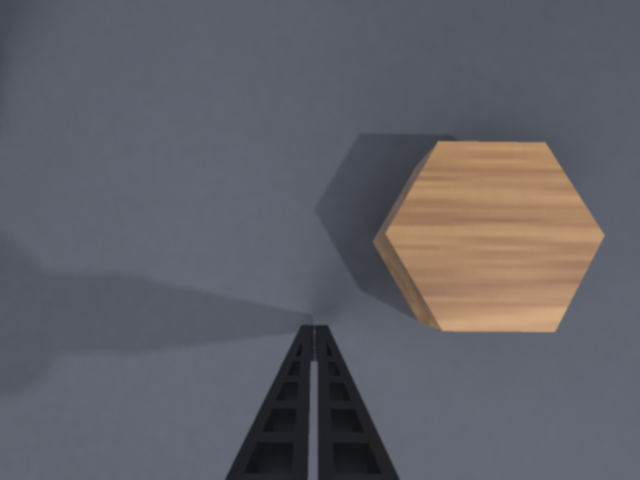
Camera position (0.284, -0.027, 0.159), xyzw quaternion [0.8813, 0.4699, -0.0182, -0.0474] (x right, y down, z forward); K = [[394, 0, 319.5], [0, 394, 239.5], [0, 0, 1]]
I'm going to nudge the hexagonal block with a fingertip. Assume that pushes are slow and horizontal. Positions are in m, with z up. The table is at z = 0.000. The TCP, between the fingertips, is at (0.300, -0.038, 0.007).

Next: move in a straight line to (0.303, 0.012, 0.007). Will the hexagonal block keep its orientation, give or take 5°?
Yes

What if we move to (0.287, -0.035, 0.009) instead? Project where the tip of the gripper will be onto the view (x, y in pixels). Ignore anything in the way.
(300, 298)
